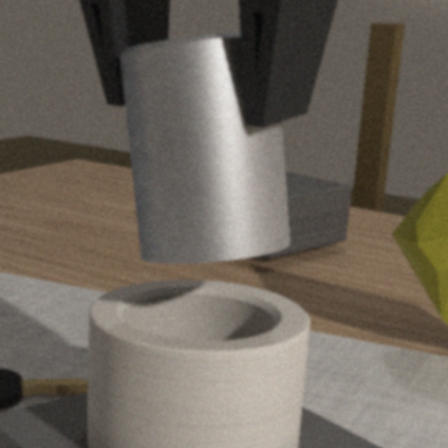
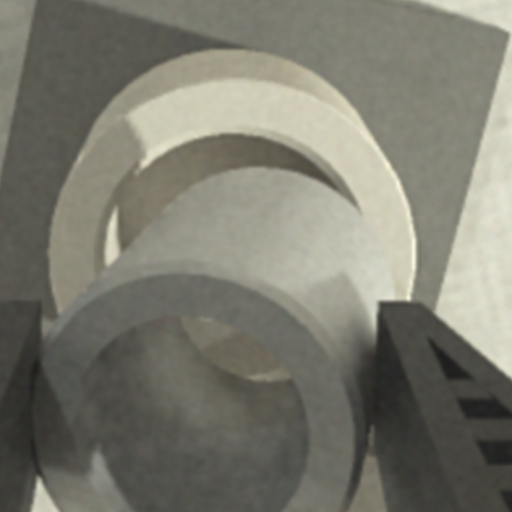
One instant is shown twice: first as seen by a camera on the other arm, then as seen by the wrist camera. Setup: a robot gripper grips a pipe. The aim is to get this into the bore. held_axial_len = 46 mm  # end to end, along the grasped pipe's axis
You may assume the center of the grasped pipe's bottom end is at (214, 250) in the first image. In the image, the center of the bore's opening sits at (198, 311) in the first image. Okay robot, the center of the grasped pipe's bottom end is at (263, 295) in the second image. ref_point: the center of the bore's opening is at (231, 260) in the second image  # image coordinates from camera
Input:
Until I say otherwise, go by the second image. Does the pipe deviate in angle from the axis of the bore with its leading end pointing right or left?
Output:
Right

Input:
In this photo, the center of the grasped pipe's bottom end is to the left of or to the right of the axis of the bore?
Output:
Right

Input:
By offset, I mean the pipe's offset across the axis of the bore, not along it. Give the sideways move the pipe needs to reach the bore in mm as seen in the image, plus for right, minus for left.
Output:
-3.8 mm

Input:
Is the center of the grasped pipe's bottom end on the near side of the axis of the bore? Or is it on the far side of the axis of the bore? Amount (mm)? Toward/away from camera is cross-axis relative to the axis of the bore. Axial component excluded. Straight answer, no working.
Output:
0.5 mm to the far side

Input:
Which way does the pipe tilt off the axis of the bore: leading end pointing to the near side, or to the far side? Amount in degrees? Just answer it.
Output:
2 deg to the far side

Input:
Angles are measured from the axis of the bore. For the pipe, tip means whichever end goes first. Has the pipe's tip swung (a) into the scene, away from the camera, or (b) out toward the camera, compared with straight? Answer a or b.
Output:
a
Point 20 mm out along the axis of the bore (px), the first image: (203, 228)
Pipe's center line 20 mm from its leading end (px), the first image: (207, 161)
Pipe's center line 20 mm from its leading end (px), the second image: (236, 345)
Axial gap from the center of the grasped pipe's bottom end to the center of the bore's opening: 15.6 mm
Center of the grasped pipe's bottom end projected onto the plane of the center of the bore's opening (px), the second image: (259, 261)
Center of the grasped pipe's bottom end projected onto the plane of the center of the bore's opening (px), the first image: (210, 315)
